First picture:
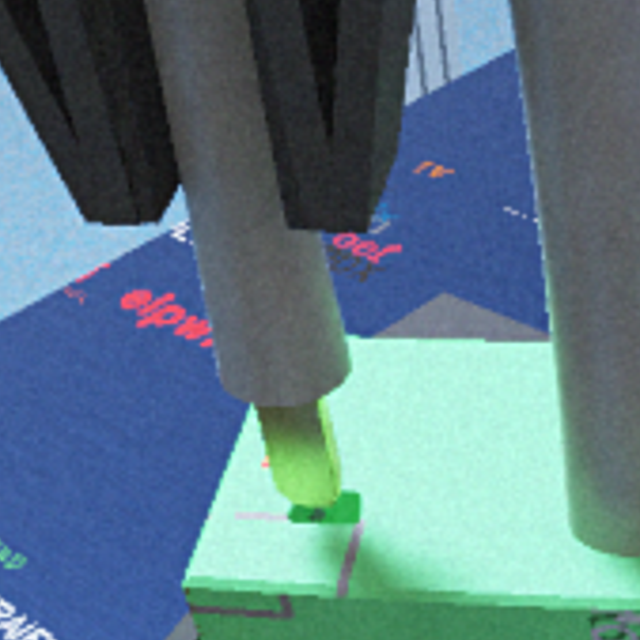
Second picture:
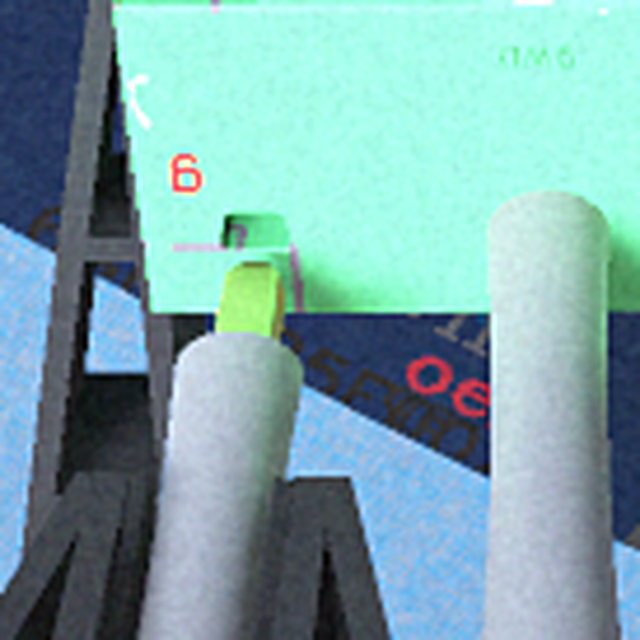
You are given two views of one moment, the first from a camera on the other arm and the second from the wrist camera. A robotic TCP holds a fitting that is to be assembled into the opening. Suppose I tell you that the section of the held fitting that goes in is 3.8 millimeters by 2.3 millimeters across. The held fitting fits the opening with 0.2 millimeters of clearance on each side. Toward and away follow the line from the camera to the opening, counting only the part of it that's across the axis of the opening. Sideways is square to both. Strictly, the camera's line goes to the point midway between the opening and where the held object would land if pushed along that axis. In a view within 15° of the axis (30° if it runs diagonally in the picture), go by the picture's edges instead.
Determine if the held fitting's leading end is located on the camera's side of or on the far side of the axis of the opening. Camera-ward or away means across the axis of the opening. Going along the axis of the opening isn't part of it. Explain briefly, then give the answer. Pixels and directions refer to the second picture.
The second picture: tip at (255, 272), opening at (255, 232)
The first picture: tip at (315, 497), opening at (326, 506)
Let g be the gap along the axis, d the offset away from the second picture's camera, and s the offset to the right in the second picture
s ≈ 0.3 mm
In the second picture it looks 2.3 mm out along the axis: 0.61 g + 0.79 d = 2.3
In the first picture it looks 0.6 mm out along the axis: 0.74 g - 0.56 d - 0.37 s = 0.6
Solving: g = 2.0 mm, d = 1.4 mm
Answer: far side
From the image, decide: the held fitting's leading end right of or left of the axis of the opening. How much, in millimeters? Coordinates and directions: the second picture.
right, 0.3 mm
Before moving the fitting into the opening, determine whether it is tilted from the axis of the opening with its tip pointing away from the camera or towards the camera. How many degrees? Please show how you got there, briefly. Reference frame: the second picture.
Tip at (255, 272)
20 mm back along its center line: (219, 505)
If it were straight, that would be at (219, 505)
The difference has a component of 0.0 px towards the camera
At about 13.46 px/mm, that's 0.0 / 13.46 = 0.0 mm
Its tail end leans asin(0.0 / 20) = 0° that way
Answer: 0 degrees
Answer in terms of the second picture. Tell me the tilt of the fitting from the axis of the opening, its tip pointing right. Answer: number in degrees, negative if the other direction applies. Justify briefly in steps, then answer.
Tip at (255, 272)
20 mm back along its center line: (219, 505)
If it were straight, that would be at (219, 505)
The difference has a component of 0.0 px right
At about 19.12 px/mm, that's 0.0 / 19.12 = 0.0 mm
Its tail end leans asin(0.0 / 20) = 0° that way
Answer: 0
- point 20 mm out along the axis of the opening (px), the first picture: (261, 215)
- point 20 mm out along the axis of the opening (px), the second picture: (220, 460)
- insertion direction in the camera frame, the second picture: [0.00, -0.46, 0.89]
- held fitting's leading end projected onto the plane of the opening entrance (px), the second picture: (258, 251)
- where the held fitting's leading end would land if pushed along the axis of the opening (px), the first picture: (322, 523)
